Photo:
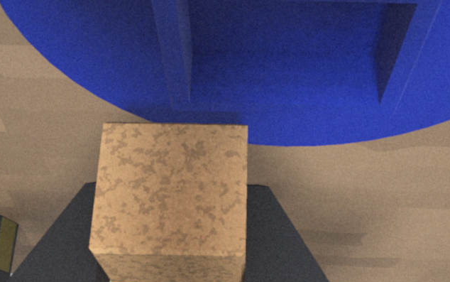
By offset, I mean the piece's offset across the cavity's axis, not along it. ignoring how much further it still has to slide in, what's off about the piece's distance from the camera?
it's too far

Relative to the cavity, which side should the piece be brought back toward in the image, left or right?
Right

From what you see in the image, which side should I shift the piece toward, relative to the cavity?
The right

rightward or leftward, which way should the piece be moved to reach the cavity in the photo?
rightward
